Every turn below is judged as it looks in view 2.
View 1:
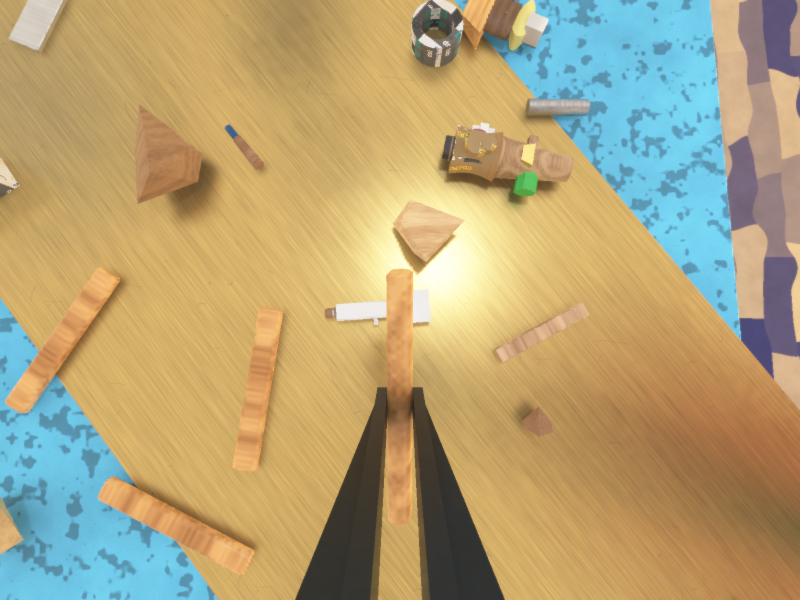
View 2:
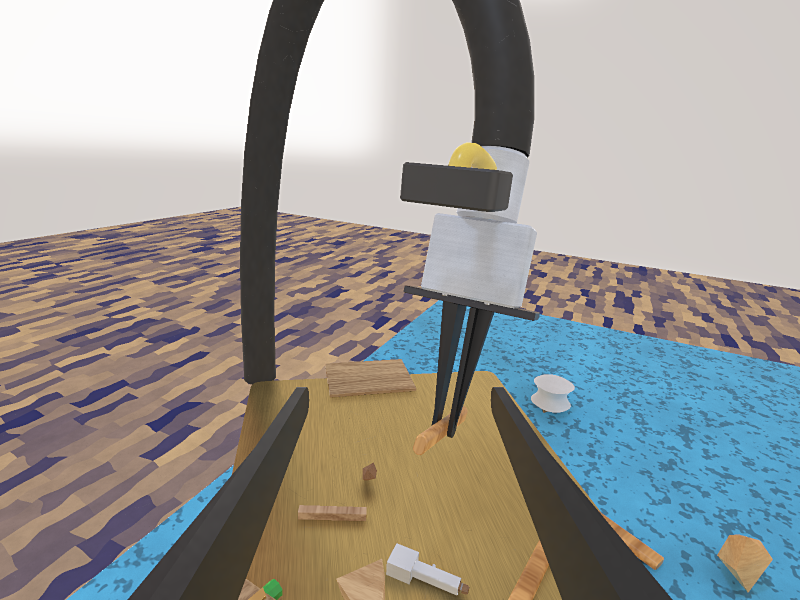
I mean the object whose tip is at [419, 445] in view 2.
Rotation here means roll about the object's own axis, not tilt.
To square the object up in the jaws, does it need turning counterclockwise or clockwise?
Counterclockwise

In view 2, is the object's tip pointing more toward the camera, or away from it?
Toward

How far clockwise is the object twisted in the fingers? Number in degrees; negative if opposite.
7.8
